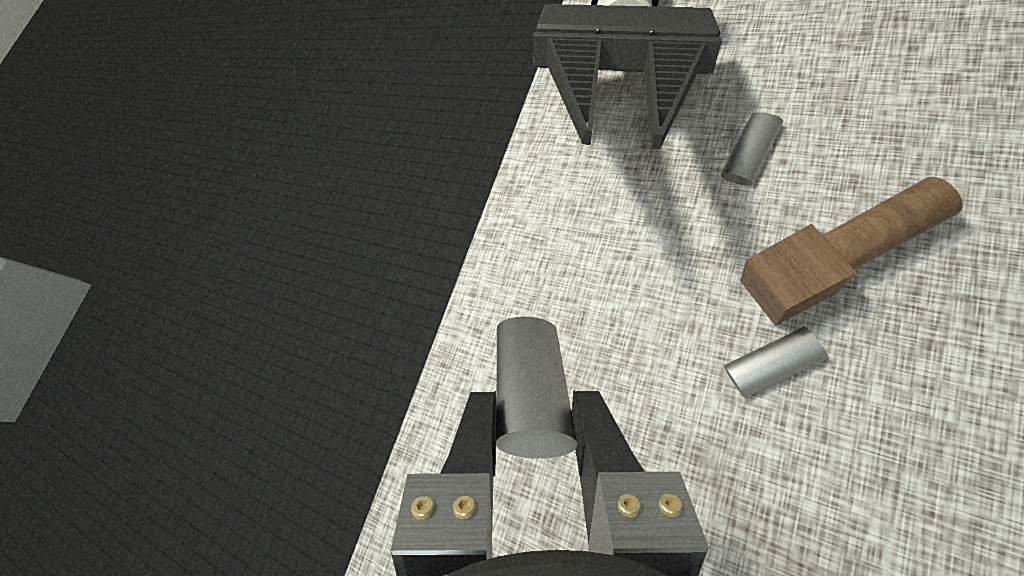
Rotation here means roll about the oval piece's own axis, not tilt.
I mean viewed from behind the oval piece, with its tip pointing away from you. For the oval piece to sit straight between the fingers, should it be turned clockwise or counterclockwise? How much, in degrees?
Counterclockwise, 5°
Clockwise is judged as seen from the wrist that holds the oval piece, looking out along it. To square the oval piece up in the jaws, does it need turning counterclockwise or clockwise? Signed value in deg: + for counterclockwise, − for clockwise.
5
